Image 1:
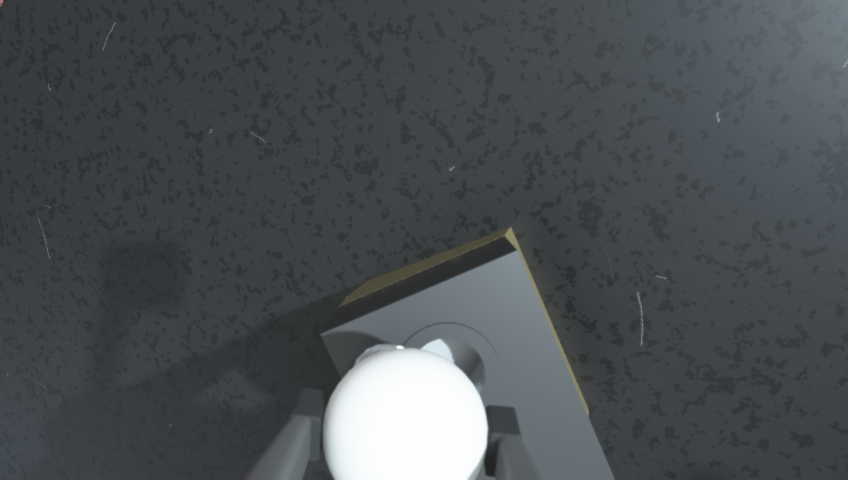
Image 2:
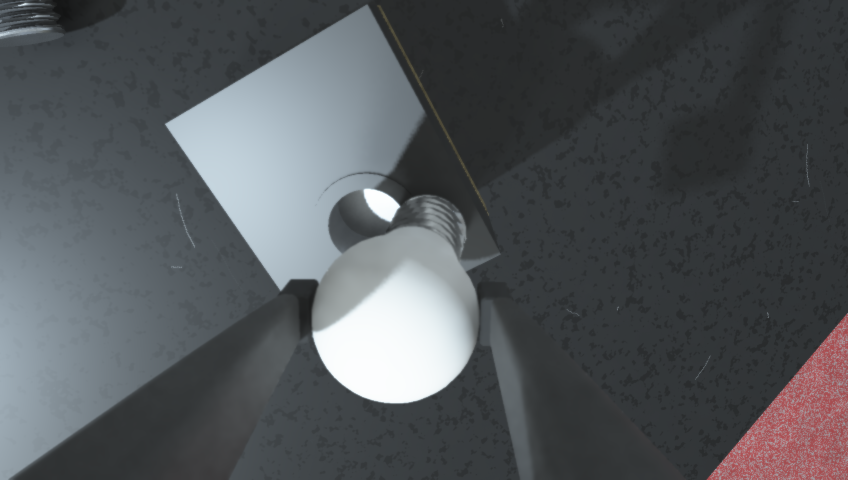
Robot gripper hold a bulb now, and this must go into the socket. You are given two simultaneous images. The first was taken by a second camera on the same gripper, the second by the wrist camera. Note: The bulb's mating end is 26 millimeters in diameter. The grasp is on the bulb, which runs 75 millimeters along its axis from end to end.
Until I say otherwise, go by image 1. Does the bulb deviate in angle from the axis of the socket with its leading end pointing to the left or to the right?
Left

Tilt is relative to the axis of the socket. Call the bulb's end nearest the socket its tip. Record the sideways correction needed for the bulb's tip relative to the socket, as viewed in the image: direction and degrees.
Right, 9.8°

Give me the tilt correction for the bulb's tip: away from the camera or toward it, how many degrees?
Toward the camera, 6.5°

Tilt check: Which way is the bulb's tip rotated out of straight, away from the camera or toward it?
The tip is rotated 6.5° away from the camera.

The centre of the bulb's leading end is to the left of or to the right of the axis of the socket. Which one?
Left

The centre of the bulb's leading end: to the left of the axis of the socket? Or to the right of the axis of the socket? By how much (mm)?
22 mm left
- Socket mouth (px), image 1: (447, 374)
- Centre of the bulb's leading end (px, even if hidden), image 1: (386, 378)
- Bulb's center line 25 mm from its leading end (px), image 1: (394, 398)
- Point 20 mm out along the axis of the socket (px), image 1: (448, 396)
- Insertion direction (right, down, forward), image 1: [0.03, -0.13, 0.99]
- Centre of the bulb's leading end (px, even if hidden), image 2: (429, 227)
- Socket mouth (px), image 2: (367, 227)
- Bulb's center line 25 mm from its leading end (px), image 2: (416, 263)
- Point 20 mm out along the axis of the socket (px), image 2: (361, 248)
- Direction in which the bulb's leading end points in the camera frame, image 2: [0.17, -0.45, 0.88]
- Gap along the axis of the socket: 5 mm
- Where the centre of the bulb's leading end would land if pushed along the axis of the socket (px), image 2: (429, 223)
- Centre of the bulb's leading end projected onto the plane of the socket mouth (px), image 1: (387, 373)

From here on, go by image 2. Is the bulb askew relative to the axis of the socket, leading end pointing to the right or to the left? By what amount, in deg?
9.0° right

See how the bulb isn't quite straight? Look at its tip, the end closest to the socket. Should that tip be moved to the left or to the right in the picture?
Left
